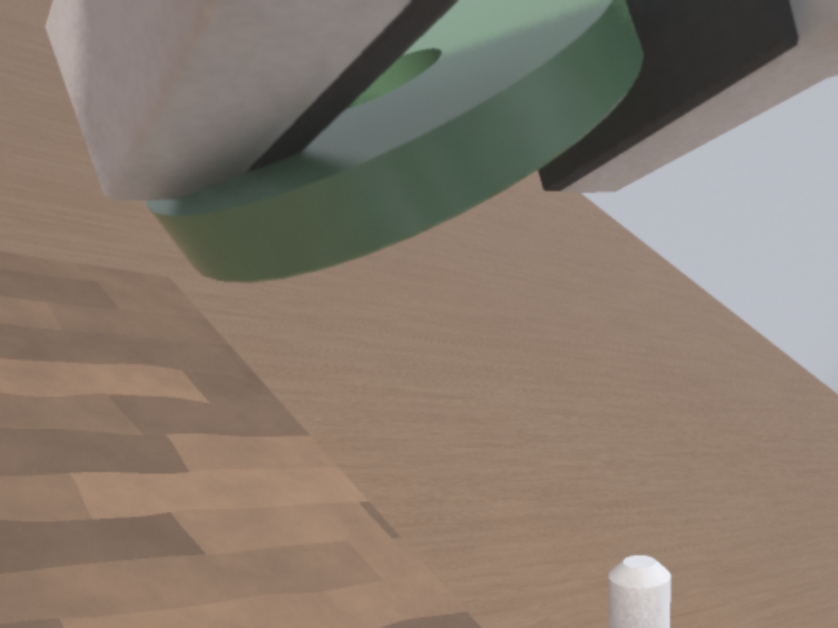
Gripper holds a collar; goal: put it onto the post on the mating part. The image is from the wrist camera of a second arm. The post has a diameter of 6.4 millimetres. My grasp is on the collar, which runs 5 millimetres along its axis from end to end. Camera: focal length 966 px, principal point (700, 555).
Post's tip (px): (639, 561)
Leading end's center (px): (416, 146)
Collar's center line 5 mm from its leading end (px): (383, 84)
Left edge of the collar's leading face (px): (201, 235)
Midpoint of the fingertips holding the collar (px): (393, 124)
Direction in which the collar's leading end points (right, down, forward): [0.32, 0.68, 0.66]
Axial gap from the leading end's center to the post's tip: 38.9 mm
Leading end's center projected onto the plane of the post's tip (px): (450, 579)
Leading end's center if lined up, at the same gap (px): (641, 153)
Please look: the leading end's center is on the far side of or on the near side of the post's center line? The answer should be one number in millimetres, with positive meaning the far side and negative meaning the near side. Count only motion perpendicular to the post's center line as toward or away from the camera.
-2.8
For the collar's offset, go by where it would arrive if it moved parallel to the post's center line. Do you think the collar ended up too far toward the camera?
Yes
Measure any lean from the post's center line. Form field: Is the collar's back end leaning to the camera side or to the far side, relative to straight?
The back end leans 17.7° to the camera side.
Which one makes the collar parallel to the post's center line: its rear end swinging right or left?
Right
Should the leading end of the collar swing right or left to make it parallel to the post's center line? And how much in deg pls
Left, 23.1°
